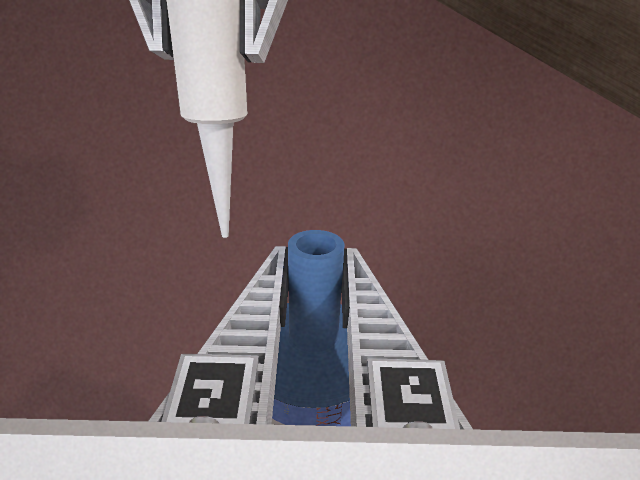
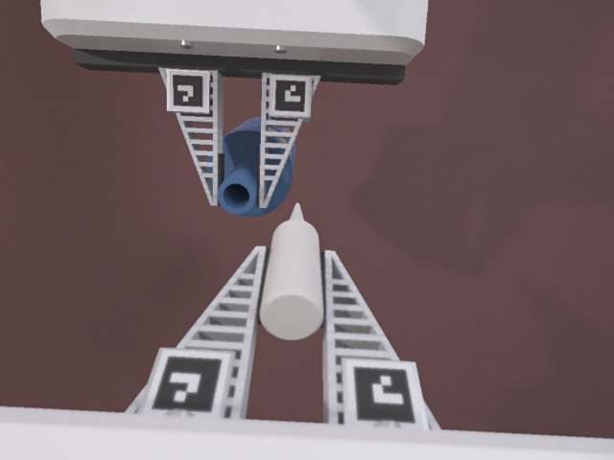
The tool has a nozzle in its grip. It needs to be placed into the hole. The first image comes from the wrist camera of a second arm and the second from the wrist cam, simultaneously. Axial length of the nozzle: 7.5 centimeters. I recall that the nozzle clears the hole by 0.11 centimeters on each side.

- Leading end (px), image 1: [225, 236]
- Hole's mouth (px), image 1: [316, 243]
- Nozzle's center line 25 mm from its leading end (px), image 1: [217, 147]
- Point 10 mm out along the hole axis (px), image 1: [317, 211]
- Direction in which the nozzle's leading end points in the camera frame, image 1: [-0.02, 0.89, 0.45]
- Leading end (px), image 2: [297, 205]
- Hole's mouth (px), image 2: [236, 196]
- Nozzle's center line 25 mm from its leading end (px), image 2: [296, 230]
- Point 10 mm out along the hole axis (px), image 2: [232, 203]
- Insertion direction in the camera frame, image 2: [0.00, -0.36, 0.93]
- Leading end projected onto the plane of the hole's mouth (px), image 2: [297, 204]
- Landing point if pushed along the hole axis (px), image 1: [225, 236]
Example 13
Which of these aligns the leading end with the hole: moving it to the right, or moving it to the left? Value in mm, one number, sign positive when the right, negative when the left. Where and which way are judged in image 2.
-25.0
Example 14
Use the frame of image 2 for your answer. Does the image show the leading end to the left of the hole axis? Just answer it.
No
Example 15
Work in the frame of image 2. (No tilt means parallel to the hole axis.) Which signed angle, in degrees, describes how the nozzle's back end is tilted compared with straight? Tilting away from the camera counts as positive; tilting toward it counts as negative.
+4°
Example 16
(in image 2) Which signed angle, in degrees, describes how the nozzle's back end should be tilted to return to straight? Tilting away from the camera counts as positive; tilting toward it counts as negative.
-4°
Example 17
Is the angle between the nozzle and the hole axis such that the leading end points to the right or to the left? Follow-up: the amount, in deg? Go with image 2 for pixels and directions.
Left, 1°
